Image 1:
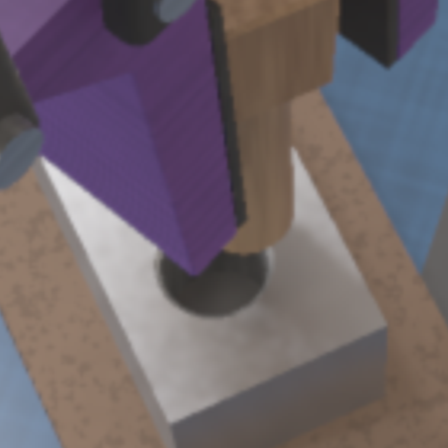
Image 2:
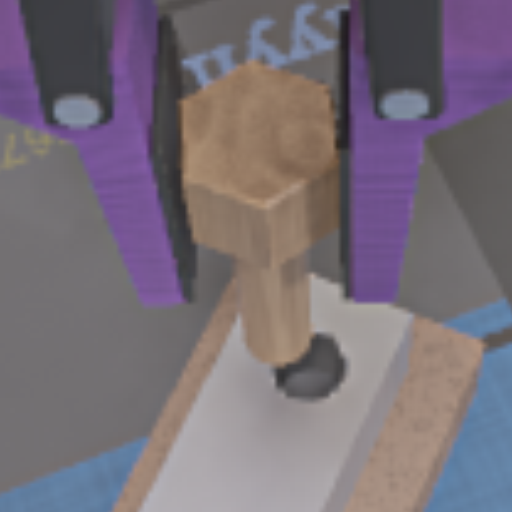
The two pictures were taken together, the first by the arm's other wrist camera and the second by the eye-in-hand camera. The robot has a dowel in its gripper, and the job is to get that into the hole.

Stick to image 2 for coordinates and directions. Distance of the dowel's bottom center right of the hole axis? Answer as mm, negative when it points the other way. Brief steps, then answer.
Bottom at (277, 334), hole at (307, 364)
Gap along the axis ≈ 8.0 mm
Pushed straight in, it lands at (280, 357)
Its miss has a component of 26.7 px left
Scale that way ≈ 6.73 px/mm
Offset = 26.7 / 6.73 = 4.0 mm
Answer: -4.0
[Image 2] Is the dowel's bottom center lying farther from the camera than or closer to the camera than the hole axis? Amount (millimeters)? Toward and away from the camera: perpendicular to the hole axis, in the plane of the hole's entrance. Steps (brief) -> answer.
Image 2: bottom at (277, 334), hole at (307, 364)
Image 1: bottom at (245, 207), hole at (214, 263)
Let g be the gap along the axis, d the offset away from image 2's camera, and s the offset to the right in image 2
s ≈ -4.0 mm
In image 2 it looks 4.6 mm out along the axis: 0.41 g + 0.91 d + 0.02 s = 4.6
In image 1 it looks 4.9 mm out along the axis: 0.41 g - 0.64 d - 0.65 s = 4.9
Solving: g = 8.0 mm, d = 1.5 mm
Answer: 1.5 mm farther
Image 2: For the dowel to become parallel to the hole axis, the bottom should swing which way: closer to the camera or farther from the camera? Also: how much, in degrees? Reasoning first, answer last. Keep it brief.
If it were straight, the dowel would be seen about 26° from end-on
It's seen about 27° from end-on
Its back end leans 27 - 26 = 1° farther from the camera, so its bottom points closer to the camera
Answer: 1° farther
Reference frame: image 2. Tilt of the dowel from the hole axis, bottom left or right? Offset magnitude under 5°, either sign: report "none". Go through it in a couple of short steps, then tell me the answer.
Bottom at (277, 334)
50 mm back along its center line: (258, 135)
If it were straight, that would be at (256, 142)
The difference has a component of 2.2 px right
At about 8.89 px/mm, that's 2.2 / 8.89 = 0.2 mm
Its back end leans asin(0.2 / 50) = 0° that way
Answer: none
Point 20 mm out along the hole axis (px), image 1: (200, 175)
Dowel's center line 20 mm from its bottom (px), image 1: (236, 114)
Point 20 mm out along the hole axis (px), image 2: (303, 303)
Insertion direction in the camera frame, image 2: [0.02, 0.36, 0.93]
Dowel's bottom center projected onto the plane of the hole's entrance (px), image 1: (249, 241)
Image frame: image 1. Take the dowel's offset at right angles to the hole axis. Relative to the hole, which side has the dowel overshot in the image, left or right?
Right
